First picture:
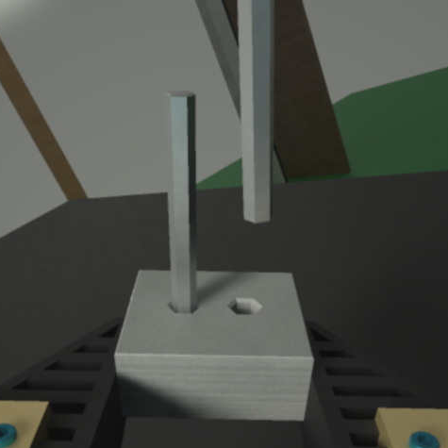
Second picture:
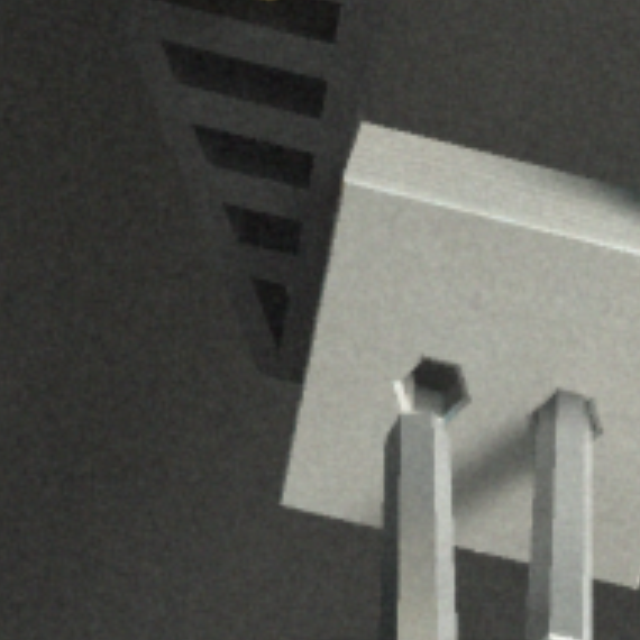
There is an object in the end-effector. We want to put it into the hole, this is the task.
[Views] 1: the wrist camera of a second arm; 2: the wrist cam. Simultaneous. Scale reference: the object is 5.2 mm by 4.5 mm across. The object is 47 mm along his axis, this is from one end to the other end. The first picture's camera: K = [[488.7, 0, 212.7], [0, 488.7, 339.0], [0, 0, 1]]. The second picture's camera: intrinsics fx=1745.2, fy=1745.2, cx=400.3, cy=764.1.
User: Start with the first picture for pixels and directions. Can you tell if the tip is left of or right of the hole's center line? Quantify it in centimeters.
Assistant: right, 0.15 cm
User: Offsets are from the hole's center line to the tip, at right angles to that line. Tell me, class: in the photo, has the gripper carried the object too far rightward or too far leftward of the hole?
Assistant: It has carried it too far rightward.
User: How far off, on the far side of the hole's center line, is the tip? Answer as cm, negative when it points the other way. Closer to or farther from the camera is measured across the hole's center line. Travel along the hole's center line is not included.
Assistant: -0.61
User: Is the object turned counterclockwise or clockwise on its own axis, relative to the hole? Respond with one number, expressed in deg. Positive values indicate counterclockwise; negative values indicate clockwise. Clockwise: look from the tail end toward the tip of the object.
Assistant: +13
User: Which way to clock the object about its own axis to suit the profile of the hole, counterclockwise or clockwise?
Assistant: clockwise
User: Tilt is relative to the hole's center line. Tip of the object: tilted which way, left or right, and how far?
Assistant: 4° to the right
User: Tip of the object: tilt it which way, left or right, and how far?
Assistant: 4° to the left
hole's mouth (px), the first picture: (244, 306)
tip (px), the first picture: (258, 218)
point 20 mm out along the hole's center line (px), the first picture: (250, 215)
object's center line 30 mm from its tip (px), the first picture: (256, 14)
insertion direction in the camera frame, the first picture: [-0.01, 0.81, 0.58]
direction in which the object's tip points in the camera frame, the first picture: [0.07, 0.80, 0.59]
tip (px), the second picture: (417, 436)
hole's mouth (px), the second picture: (432, 391)
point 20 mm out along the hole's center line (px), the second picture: (415, 493)
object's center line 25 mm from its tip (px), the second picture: (417, 599)
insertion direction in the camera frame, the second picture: [0.09, -0.60, 0.80]
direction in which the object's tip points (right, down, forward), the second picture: [0.01, -0.61, 0.80]
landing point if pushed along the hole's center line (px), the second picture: (436, 328)
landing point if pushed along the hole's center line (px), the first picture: (251, 322)
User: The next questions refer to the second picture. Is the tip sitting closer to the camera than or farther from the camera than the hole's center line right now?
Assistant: closer
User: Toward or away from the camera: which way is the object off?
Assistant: Toward the camera
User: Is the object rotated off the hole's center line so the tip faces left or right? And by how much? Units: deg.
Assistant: left, 5°
